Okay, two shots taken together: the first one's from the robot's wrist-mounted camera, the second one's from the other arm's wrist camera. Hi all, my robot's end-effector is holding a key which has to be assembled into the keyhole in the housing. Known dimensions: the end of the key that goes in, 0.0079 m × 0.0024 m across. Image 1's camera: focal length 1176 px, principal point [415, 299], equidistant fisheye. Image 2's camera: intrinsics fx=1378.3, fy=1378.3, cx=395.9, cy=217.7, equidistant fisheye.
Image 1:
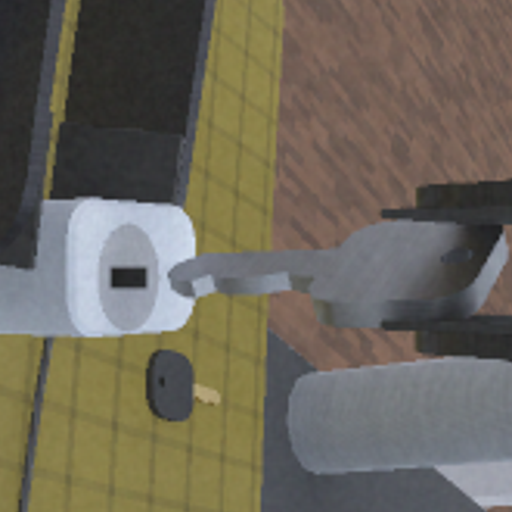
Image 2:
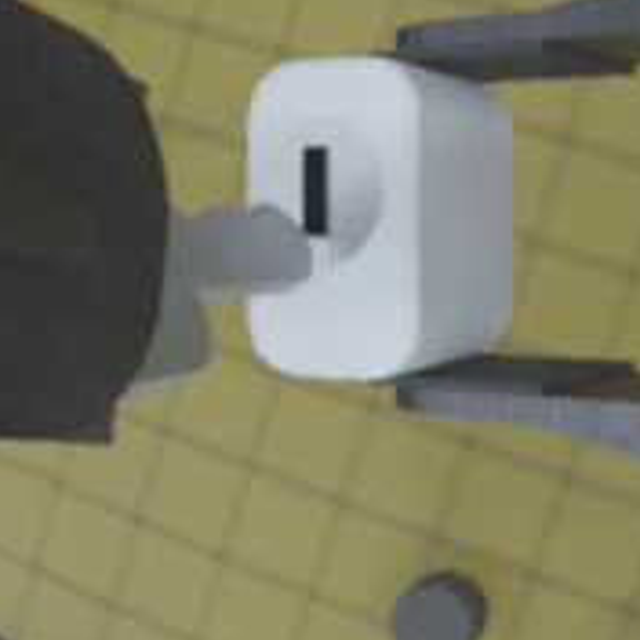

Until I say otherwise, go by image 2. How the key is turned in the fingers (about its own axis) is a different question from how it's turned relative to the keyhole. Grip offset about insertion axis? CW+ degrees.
-28°

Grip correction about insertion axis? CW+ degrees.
+28°

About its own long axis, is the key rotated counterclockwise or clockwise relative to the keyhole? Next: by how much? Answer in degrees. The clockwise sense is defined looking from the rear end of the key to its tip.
28° counterclockwise

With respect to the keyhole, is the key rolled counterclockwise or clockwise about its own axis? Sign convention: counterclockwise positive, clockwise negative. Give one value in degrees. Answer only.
28

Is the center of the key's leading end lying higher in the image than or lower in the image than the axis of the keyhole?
lower

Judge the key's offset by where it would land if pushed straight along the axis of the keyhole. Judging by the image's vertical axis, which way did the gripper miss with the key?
Down

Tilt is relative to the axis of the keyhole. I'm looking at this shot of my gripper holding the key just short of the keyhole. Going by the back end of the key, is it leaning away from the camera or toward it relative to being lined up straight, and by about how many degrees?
Toward the camera, 2°

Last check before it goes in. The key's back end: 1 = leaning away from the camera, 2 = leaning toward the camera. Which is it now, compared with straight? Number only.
2

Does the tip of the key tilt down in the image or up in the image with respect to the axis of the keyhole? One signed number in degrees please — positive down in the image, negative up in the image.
0

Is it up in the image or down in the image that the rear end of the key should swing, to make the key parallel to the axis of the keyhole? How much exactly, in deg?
0°

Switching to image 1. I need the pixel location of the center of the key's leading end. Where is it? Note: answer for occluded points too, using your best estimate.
[173, 276]

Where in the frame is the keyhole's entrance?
[129, 277]

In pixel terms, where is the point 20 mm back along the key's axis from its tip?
[308, 272]

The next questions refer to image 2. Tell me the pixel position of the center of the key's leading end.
[296, 244]

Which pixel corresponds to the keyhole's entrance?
[314, 191]

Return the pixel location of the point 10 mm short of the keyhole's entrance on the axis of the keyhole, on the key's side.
[260, 189]

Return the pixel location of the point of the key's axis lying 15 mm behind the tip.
[211, 247]

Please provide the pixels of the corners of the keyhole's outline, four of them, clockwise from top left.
[301, 146], [328, 145], [328, 237], [301, 237]

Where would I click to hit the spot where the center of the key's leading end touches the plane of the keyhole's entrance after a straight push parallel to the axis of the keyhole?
[316, 243]

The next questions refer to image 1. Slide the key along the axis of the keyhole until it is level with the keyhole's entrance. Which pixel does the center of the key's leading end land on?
[149, 276]
